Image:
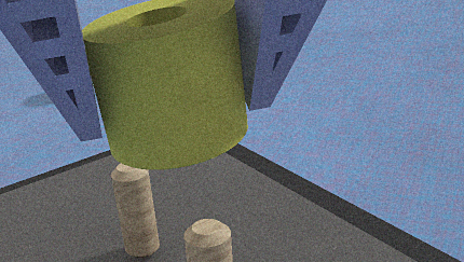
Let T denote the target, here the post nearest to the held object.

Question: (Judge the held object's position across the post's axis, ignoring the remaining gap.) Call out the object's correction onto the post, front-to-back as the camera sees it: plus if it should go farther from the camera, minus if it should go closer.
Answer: +2 mm
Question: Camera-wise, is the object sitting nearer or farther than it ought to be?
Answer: nearer
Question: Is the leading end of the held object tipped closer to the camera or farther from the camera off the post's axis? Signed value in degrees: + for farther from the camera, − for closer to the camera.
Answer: 0
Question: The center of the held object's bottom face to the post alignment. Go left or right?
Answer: Right
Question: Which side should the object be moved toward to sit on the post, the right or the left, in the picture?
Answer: right
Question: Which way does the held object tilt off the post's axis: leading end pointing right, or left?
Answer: Right
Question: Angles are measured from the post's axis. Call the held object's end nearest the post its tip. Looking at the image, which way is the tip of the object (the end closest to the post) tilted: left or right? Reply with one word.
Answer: right
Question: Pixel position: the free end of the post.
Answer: (206, 226)
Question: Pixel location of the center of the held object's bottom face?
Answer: (178, 136)
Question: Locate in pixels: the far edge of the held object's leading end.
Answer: (176, 110)
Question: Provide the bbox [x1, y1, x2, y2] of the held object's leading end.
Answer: [111, 107, 248, 170]
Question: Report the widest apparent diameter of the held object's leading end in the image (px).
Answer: 139 px
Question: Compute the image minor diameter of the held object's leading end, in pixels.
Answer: 58 px
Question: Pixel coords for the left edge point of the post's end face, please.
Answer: (191, 228)
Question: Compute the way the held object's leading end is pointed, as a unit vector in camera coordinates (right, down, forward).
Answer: [0.20, 0.80, 0.56]
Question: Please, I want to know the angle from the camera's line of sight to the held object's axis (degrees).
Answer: 66°
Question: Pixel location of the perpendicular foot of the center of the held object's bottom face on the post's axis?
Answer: (197, 130)
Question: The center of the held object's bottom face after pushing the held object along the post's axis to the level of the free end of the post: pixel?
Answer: (189, 232)
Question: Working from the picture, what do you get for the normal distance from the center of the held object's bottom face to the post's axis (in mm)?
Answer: 4 mm
